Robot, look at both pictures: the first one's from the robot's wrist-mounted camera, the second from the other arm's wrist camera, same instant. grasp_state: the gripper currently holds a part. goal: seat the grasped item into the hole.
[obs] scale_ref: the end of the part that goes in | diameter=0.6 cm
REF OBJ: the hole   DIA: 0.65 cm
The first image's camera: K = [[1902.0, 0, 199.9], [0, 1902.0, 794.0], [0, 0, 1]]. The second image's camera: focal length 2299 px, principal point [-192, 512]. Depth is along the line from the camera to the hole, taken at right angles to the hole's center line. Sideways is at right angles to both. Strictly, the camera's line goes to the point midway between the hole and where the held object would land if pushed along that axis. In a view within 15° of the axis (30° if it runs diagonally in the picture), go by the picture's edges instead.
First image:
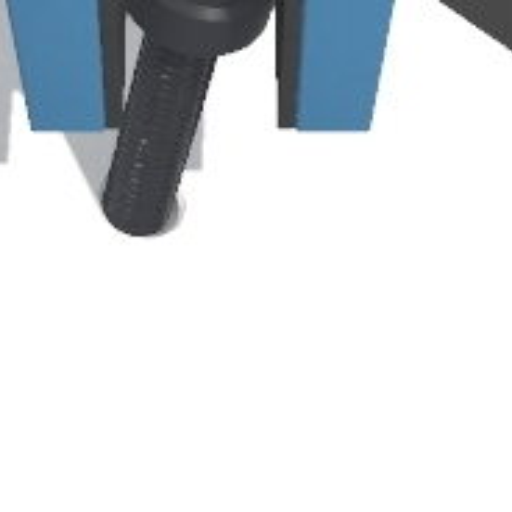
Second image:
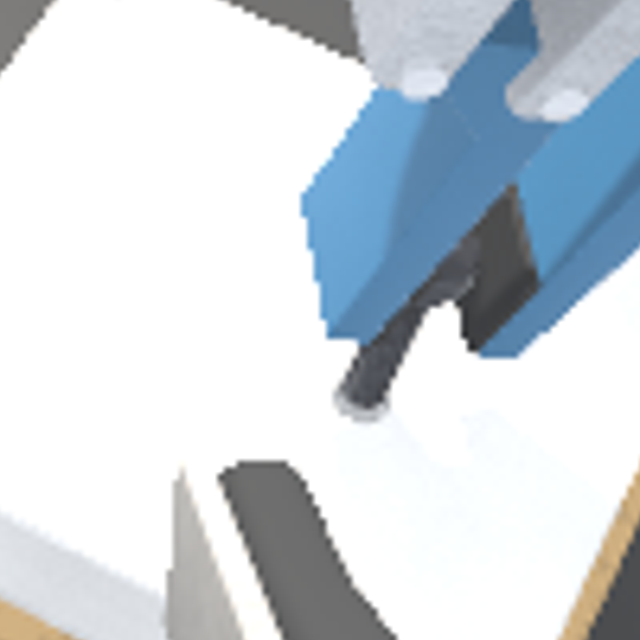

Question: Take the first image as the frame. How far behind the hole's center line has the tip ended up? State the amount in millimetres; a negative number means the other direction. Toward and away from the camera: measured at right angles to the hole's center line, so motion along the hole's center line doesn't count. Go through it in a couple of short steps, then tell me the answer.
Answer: The first image: tip at [135, 209], hole at [142, 200]
The second image: tip at [363, 390], hole at [359, 398]
Let g be the gap along the axis, d the offset away from the first image's camera, and s the offset to the right in the first image
s ≈ -0.4 mm
In the first image it looks -0.9 mm out along the axis: 0.63 g + 0.78 d = -0.9
In the second image it looks 1.1 mm out along the axis: 0.62 g - 0.74 d - 0.26 s = 1.1
Solving: g = 0.1 mm, d = -1.2 mm
Final answer: -1.2
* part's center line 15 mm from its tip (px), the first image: [168, 89]
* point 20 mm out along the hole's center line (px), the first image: [189, 34]
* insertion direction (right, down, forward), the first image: [-0.20, 0.34, 0.92]
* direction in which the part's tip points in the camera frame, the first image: [-0.20, 0.34, 0.92]
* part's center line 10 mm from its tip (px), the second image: [385, 344]
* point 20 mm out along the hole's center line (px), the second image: [405, 303]
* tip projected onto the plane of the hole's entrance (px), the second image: [362, 391]
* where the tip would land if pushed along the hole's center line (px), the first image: [135, 210]

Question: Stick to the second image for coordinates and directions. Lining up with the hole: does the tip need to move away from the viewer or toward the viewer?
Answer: toward

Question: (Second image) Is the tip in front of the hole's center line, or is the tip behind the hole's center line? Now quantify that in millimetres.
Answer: 1.3 mm behind
